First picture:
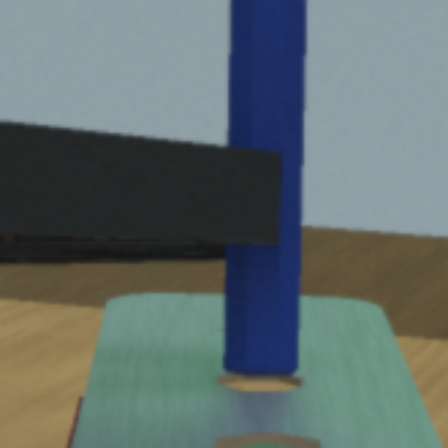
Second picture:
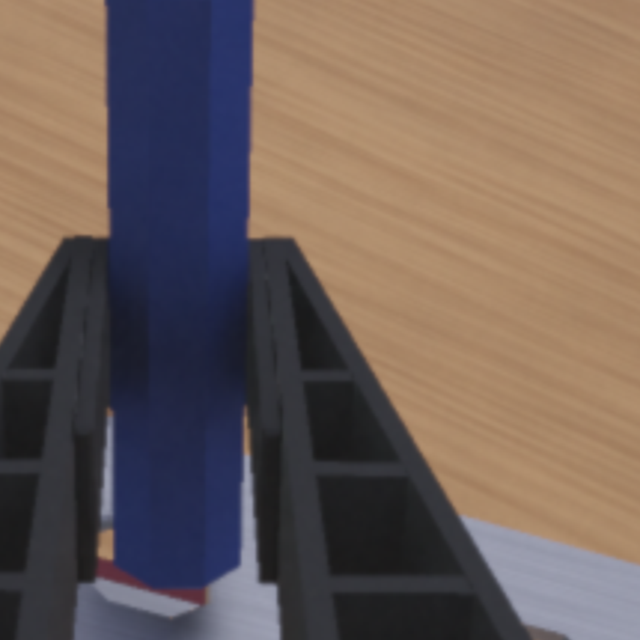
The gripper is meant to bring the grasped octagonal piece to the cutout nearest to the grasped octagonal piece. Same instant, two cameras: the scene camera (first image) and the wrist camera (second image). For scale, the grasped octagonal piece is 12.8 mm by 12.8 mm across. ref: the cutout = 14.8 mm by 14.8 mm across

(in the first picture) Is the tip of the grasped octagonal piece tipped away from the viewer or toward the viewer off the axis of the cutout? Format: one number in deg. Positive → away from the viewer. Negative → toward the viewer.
-18
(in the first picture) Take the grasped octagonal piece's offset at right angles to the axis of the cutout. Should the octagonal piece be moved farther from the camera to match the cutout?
Yes
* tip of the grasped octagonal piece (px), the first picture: (260, 373)
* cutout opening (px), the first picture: (261, 380)
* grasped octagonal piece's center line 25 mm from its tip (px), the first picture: (263, 223)
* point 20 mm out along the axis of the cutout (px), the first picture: (262, 262)
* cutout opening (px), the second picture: (142, 562)
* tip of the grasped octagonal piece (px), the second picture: (177, 557)
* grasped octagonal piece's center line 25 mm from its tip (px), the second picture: (178, 338)
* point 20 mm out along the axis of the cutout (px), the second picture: (203, 400)
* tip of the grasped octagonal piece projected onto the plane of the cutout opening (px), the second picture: (171, 572)
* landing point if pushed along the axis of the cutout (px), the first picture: (260, 384)
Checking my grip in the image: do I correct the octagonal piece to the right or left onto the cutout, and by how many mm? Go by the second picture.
Left, 3.1 mm
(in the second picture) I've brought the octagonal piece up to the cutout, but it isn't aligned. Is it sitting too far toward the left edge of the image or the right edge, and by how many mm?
The right edge, 3.1 mm
